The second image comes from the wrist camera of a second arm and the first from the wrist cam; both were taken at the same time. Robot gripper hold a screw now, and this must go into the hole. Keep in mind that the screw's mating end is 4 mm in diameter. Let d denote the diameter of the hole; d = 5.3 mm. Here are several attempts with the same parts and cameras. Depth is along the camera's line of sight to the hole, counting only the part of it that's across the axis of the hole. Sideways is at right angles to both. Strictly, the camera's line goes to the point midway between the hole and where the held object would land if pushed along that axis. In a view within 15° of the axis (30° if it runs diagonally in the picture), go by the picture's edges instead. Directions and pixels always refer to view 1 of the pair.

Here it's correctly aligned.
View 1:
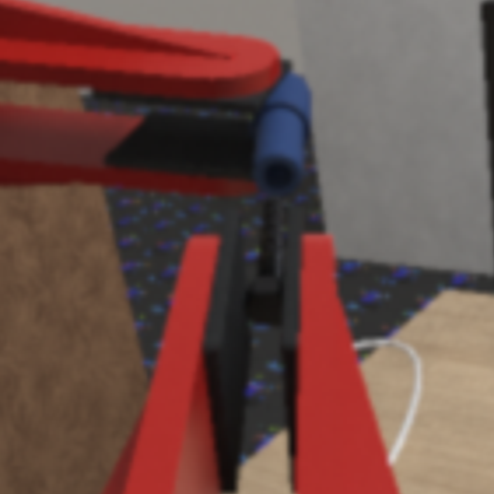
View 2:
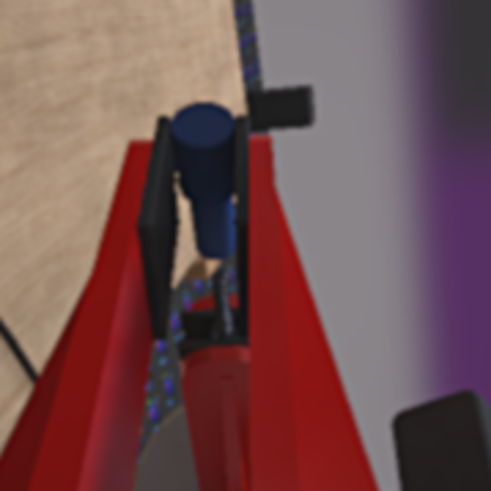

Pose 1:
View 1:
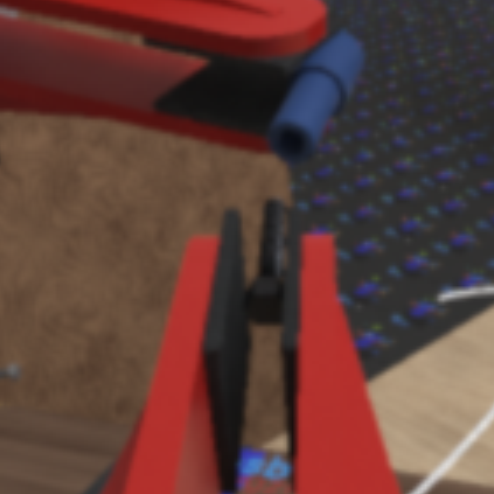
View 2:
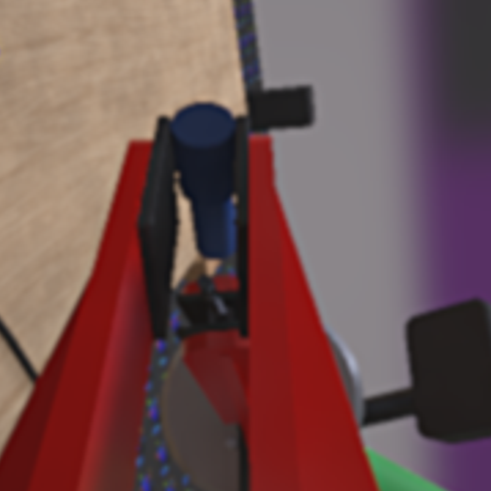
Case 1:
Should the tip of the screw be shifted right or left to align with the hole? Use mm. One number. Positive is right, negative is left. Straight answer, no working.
-2.6
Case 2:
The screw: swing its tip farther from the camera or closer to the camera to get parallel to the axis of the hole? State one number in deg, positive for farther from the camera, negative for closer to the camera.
-11
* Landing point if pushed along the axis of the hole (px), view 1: [297, 161]

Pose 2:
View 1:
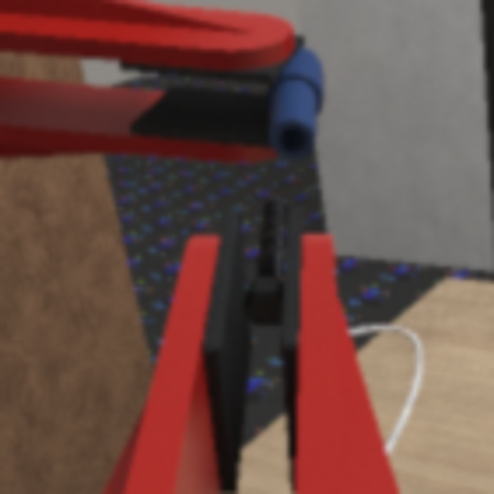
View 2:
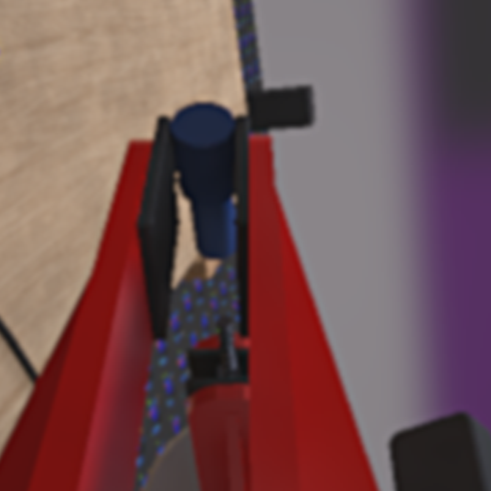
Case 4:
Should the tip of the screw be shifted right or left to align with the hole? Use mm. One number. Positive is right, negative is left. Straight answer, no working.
2.4
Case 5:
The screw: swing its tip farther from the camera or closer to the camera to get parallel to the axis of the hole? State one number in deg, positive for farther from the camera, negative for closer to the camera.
0
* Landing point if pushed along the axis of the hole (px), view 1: [280, 138]
